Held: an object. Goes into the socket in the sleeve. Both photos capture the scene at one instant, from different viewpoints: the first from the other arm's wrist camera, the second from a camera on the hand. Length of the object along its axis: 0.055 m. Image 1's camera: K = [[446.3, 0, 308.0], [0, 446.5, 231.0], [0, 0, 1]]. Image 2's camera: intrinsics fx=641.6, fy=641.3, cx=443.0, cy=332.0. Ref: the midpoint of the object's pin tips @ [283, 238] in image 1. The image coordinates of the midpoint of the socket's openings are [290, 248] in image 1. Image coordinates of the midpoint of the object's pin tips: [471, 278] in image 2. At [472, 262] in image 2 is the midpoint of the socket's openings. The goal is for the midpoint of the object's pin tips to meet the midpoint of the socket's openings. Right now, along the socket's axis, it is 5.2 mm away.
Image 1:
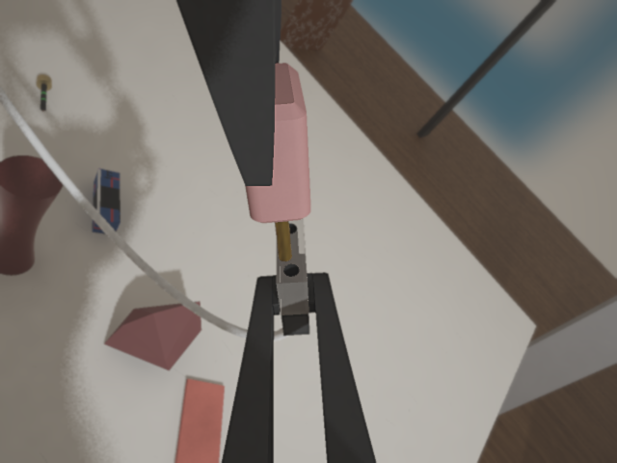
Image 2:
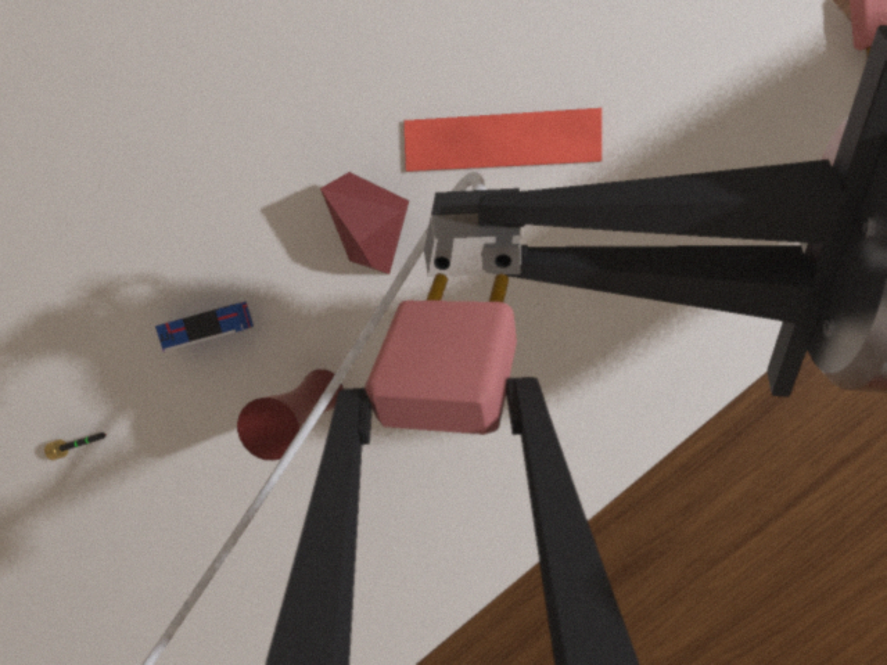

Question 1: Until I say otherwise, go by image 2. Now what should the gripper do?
Tilt the object's back end 7° to the right, pivoting on its leading end. Roll it 3° clockwise, as seen from its back end. Move the object 2.1 mm nearer to the camera. Then slide it straight in.

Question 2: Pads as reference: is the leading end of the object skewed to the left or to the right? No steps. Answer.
Right

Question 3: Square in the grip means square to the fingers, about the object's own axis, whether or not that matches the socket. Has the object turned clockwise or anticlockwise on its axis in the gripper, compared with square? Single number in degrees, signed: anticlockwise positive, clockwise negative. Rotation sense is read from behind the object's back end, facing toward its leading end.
6

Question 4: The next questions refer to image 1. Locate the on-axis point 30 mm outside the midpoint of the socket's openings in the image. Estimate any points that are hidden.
[285, 184]

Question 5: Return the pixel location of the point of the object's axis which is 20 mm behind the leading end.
[278, 191]

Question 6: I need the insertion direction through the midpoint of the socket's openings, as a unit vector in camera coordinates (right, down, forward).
[0.03, 0.67, 0.74]

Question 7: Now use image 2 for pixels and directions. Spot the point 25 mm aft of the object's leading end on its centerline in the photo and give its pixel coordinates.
[454, 333]

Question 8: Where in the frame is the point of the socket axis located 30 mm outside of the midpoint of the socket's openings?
[465, 327]

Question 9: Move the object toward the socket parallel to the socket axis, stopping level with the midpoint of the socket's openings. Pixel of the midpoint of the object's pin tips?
[472, 267]

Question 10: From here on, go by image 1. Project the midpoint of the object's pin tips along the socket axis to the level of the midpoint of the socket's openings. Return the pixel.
[284, 248]

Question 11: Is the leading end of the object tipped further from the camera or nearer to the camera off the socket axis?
Nearer

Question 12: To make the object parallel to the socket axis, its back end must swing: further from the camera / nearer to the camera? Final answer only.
Nearer
